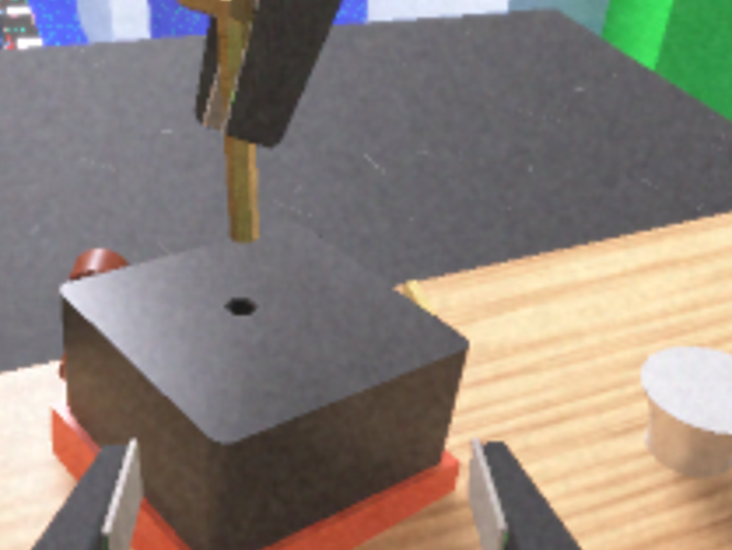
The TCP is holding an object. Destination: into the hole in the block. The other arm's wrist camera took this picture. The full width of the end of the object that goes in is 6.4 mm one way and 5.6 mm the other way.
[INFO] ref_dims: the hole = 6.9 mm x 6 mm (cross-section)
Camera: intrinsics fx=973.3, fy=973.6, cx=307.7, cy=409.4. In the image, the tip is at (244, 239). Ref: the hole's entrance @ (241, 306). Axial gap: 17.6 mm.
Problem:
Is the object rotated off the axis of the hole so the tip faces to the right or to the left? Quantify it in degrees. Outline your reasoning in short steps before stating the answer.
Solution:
Tip at (244, 239)
30 mm back along its center line: (237, 99)
If it were straight, that would be at (253, 104)
The difference has a component of 16.6 px to the left
At about 5.01 px/mm, that's 16.6 / 5.01 = 3.3 mm
Its rear end leans asin(3.3 / 30) = 6° that way, so its tip points to the right
Answer: 6 degrees right
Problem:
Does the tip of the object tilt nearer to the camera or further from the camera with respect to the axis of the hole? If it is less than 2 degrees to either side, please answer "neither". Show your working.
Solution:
If it were straight, the object would be seen about 62° from end-on
It's seen about 68° from end-on
Its rear end leans 68 - 62 = 6° further from the camera, so its tip points nearer to the camera
Answer: Nearer
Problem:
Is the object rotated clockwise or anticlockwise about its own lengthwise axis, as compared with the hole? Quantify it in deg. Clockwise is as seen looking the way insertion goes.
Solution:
Can't tell exactly from this view: probably between 29 degrees clockwise and 26 degrees anticlockwise. A closer look or another angle would help.
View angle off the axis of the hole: 58 degrees
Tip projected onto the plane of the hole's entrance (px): (239, 308)
